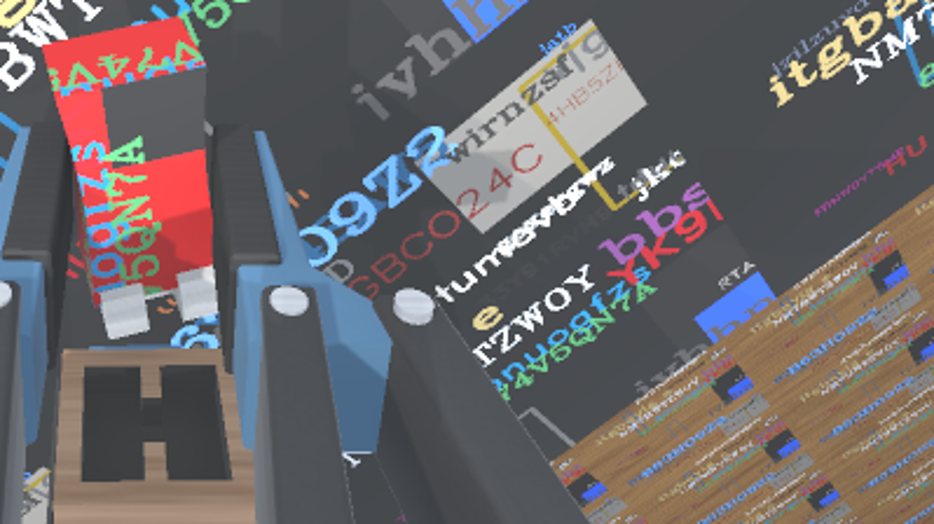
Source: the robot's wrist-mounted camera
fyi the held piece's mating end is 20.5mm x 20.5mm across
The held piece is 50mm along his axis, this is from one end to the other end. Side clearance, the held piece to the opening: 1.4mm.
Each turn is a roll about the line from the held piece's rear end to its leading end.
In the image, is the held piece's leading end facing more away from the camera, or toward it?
away
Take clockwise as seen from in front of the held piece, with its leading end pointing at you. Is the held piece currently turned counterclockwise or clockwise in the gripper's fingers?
clockwise
